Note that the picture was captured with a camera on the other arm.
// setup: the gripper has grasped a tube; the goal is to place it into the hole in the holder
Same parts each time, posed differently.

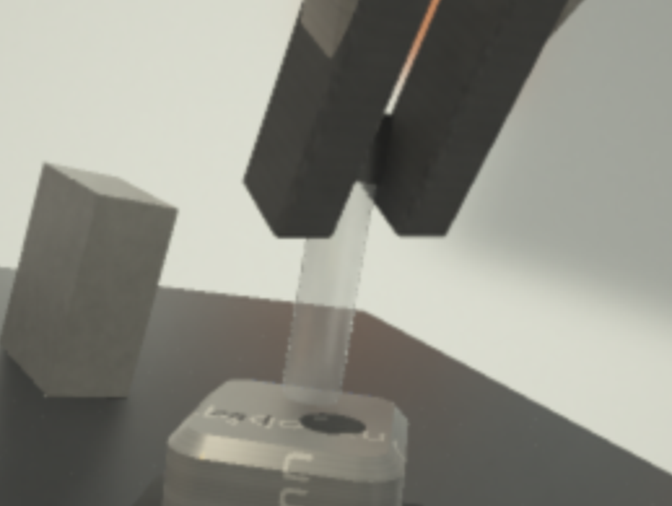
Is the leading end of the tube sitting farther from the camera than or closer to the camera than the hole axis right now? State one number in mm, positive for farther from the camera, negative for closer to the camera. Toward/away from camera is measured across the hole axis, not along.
5.5
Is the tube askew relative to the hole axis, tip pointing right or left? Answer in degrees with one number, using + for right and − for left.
-3
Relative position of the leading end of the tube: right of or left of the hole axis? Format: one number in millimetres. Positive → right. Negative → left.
-3.5
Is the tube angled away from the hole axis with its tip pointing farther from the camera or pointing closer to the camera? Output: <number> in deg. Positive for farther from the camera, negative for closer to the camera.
-1
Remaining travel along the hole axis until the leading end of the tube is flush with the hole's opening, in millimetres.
1.7 mm

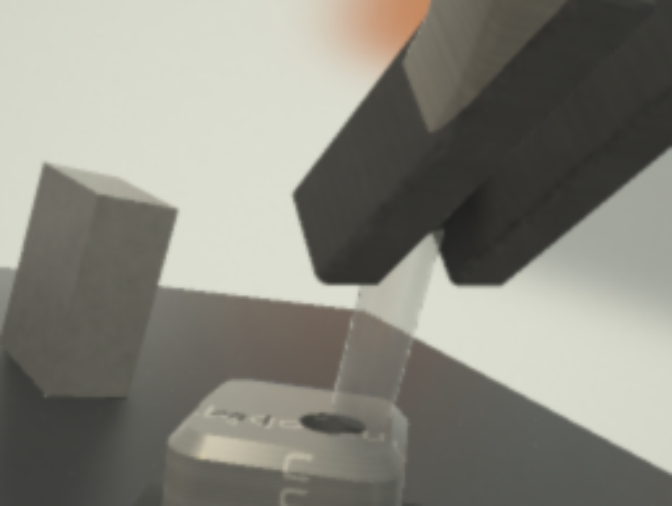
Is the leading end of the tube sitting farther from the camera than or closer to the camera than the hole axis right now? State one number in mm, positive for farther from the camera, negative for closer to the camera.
2.0
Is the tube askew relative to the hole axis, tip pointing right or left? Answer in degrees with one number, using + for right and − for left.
-6
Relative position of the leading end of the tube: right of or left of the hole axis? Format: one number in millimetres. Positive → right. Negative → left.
3.6
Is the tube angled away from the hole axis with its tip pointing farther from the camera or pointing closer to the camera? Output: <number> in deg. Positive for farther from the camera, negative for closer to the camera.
21
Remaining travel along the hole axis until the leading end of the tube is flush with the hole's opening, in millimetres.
1.5 mm

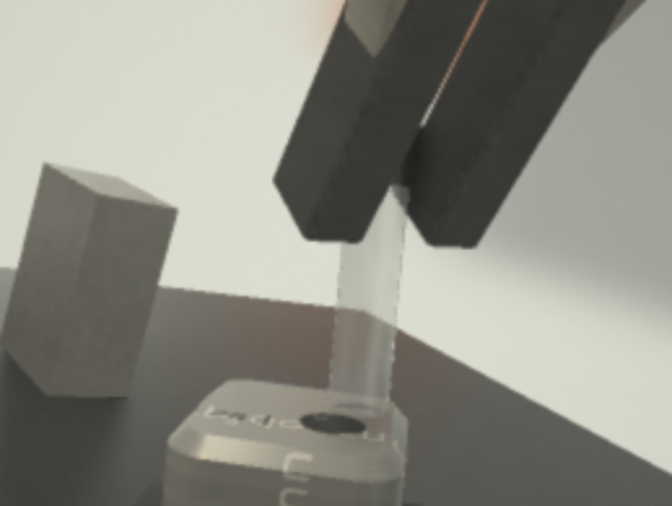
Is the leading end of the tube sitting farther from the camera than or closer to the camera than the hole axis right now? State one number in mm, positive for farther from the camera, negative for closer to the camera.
2.0
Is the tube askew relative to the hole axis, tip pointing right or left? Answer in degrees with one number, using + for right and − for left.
1
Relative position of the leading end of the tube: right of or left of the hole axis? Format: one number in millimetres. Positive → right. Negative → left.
3.1
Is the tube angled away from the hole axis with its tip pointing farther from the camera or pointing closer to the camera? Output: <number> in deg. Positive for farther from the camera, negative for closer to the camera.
-2
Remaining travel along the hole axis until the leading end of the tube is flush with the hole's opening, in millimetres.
1.7 mm

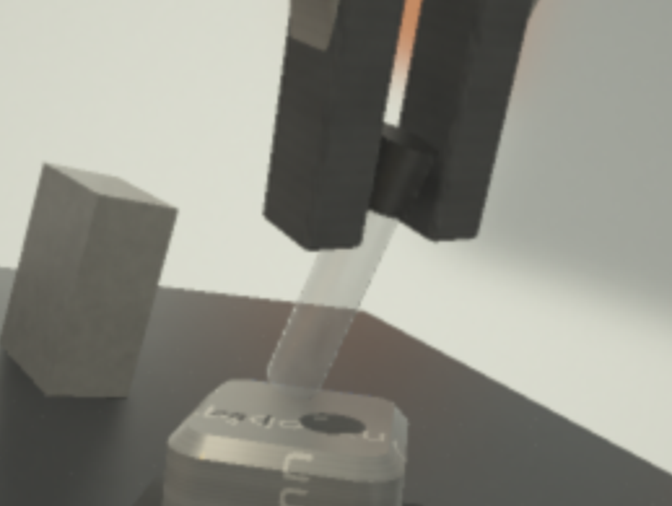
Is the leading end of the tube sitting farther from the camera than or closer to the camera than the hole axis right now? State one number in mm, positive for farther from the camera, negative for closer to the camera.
12.0
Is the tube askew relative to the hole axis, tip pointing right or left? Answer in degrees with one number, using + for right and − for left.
-17
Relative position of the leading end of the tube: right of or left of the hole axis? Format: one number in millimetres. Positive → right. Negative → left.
-6.4
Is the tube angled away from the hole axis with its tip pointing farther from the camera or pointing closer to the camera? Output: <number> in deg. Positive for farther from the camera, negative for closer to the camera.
15
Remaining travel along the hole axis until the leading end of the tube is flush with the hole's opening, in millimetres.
1.6 mm

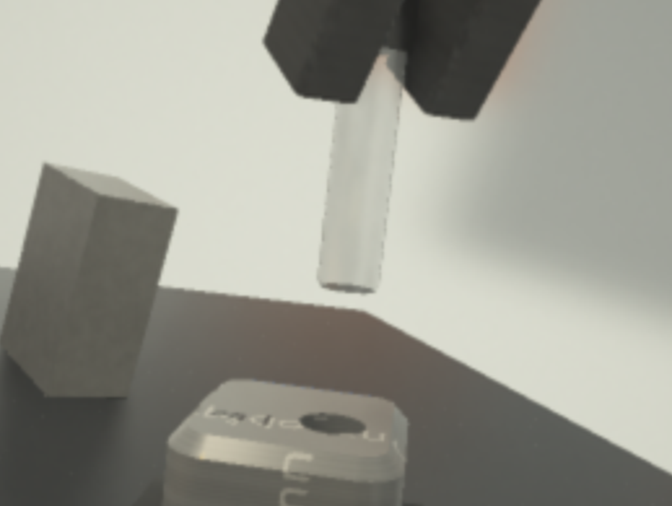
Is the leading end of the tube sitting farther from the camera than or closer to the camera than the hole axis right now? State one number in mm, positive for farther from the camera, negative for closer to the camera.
0.0
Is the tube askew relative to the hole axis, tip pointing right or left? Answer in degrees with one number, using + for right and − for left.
0
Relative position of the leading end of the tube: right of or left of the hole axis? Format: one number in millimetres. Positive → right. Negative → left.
0.0
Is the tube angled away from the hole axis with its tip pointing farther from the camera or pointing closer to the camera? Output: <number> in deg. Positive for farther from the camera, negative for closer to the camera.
0
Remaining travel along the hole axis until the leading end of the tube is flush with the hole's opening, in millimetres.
18.6 mm

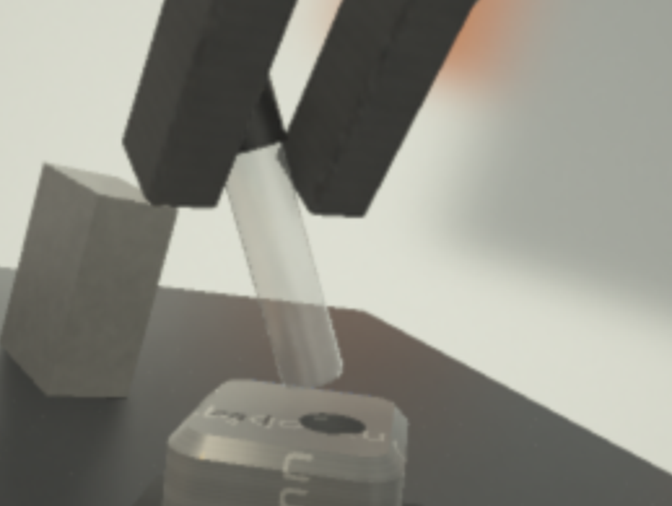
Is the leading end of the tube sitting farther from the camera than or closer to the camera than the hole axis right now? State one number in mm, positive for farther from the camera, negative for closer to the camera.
-2.2
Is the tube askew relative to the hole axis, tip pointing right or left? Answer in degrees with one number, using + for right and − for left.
21
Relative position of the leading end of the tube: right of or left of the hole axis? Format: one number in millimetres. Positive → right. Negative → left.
-3.2
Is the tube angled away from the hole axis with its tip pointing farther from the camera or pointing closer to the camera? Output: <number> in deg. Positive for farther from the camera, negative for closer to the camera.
5
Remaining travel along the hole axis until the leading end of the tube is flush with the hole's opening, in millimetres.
6.5 mm

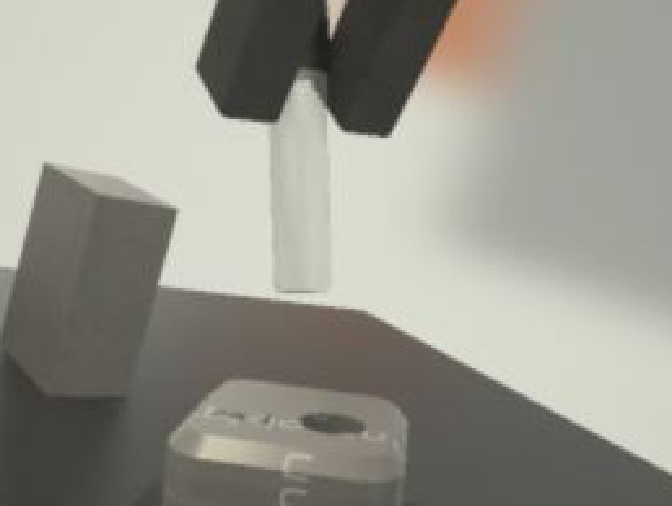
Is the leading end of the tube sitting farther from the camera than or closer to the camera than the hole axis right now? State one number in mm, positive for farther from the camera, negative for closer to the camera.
9.6
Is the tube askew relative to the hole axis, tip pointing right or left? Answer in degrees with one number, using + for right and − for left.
8
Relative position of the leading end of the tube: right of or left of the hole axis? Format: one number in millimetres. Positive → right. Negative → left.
-6.0
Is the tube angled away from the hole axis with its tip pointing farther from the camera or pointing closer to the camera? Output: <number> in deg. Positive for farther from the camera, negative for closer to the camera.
-6
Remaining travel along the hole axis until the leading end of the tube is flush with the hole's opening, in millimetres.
15.9 mm

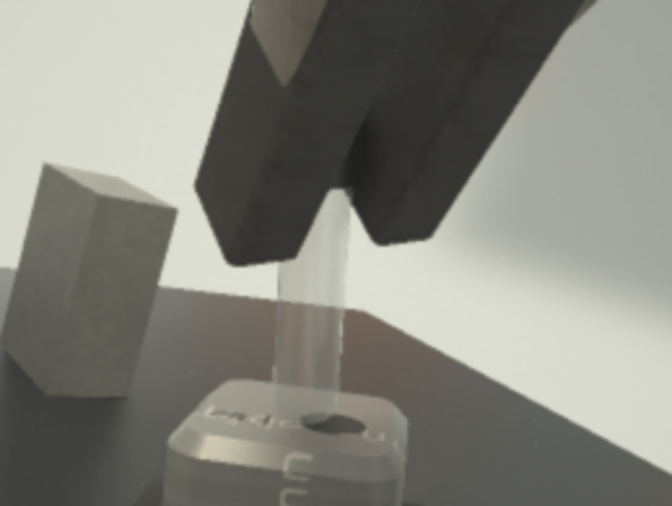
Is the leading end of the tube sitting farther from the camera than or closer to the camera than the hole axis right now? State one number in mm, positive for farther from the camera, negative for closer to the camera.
-4.3
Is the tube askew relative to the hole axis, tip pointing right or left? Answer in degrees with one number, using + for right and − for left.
2
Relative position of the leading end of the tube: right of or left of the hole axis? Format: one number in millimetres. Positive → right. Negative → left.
-3.9
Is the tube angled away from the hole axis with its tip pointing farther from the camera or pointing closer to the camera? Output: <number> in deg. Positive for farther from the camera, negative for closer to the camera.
14
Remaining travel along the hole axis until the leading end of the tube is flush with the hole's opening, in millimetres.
2.9 mm
